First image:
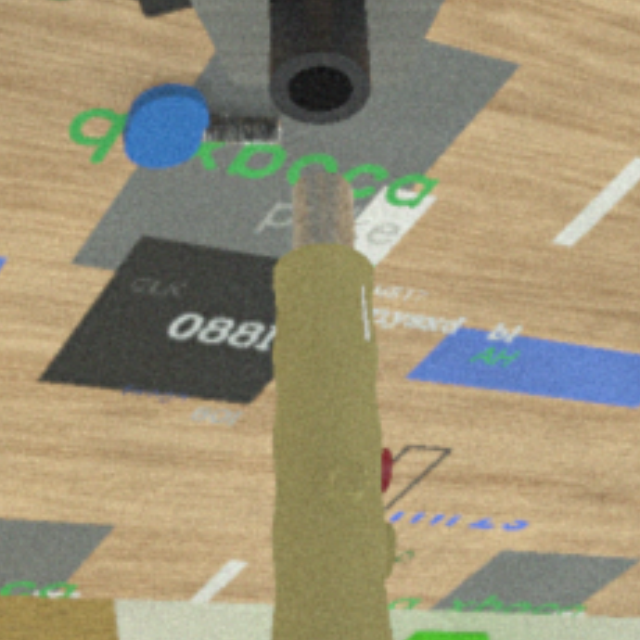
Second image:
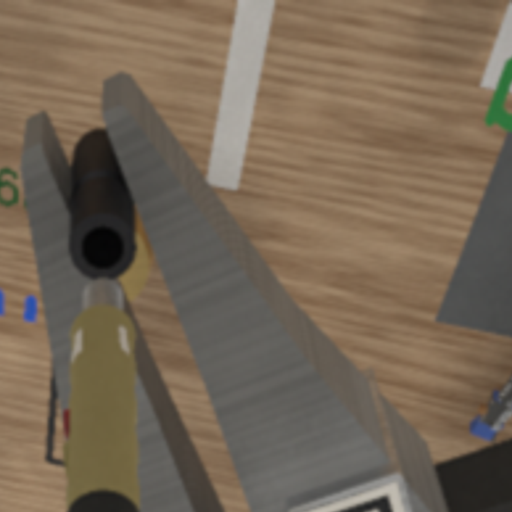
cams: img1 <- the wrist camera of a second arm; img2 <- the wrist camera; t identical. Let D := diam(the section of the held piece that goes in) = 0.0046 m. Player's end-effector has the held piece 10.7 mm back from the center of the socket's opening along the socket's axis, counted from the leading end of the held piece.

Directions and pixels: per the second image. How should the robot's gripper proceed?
It's lined up and straight, so guide it straight in.
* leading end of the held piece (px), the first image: (322,190)
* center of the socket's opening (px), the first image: (320,89)
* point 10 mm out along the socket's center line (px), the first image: (322,183)
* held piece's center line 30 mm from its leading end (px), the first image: (330,563)
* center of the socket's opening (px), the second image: (102,248)
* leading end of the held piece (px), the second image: (102,296)
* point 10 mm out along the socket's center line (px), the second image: (102,293)
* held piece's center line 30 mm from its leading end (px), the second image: (103,462)
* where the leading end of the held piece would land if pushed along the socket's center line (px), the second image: (102,248)
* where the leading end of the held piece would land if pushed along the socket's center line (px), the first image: (320,89)
